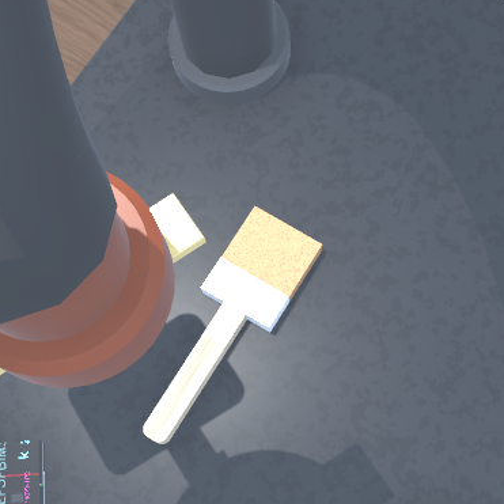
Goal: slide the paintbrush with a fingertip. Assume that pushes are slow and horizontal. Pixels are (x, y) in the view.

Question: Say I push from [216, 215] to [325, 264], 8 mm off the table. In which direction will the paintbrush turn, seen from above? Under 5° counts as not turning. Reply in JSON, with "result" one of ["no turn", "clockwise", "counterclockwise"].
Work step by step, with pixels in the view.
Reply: In the view, it goes mostly right.
The center of mass is at [238, 306].
The push's line passes above the center of mass.
Pushing right, above the center of mass, turns it clockwise.
Answer: {"result": "clockwise"}
